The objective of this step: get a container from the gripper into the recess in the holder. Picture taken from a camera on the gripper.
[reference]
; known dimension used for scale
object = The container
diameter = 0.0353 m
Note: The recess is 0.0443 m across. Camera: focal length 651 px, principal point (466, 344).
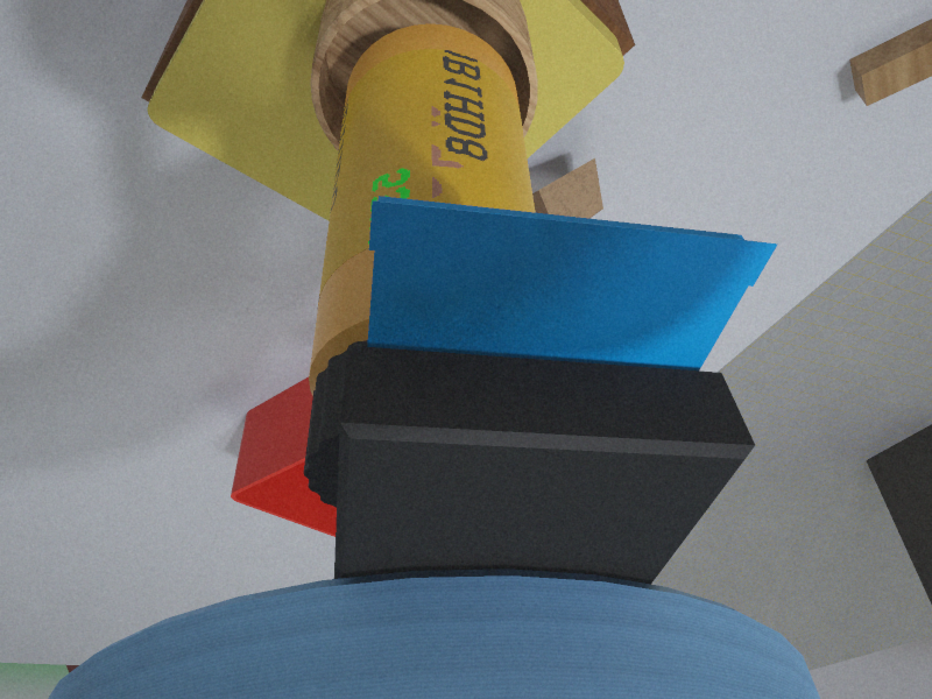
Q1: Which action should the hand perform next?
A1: It's lined up and straight, so push it straight in.
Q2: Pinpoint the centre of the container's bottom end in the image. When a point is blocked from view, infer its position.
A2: (432, 103)
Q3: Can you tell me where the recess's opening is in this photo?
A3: (425, 101)
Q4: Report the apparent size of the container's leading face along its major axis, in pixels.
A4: 150 px
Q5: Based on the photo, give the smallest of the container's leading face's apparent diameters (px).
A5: 135 px
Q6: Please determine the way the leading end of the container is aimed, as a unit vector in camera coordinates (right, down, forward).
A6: [-0.04, -0.79, 0.61]
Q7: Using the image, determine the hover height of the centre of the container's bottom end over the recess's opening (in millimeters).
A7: 2 mm
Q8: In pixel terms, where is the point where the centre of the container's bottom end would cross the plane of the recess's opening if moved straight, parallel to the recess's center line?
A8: (432, 98)
